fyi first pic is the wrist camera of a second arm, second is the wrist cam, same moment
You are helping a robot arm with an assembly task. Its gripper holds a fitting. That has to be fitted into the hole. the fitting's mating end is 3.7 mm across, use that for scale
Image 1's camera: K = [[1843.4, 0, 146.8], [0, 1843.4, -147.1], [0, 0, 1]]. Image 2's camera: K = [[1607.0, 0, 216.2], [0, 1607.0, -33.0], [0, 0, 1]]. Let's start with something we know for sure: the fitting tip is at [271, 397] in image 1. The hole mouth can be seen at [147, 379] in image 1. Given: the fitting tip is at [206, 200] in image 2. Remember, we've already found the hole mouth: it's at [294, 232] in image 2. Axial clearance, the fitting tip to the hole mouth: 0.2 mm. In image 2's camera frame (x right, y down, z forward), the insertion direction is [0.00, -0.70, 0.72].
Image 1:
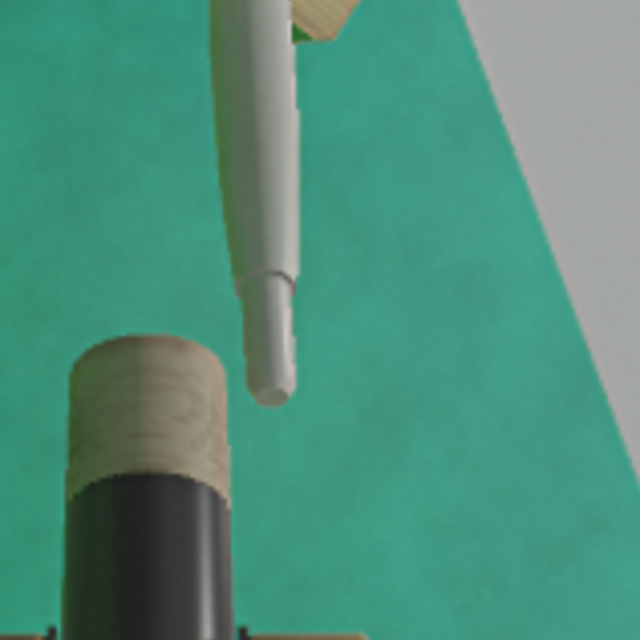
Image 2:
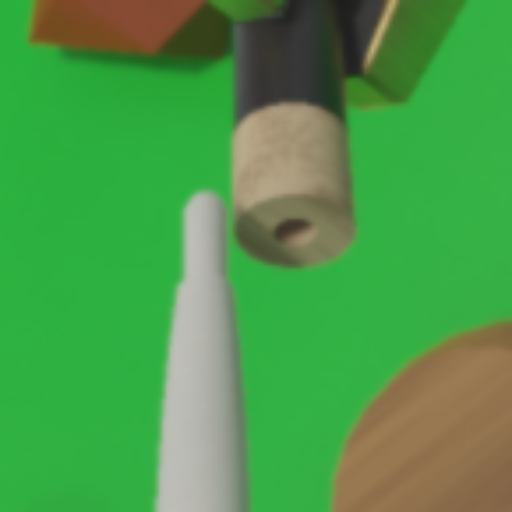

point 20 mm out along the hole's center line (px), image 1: [147, 162]
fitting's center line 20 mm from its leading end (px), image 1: [258, 181]
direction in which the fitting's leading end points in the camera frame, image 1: [0.00, 0.65, -0.76]
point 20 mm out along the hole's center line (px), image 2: [302, 430]
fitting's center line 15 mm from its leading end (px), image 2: [205, 346]
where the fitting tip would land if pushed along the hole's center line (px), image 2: [206, 199]
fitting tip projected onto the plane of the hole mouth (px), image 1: [271, 399]
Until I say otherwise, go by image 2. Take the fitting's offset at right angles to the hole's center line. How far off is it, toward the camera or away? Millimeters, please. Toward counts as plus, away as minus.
+5 mm
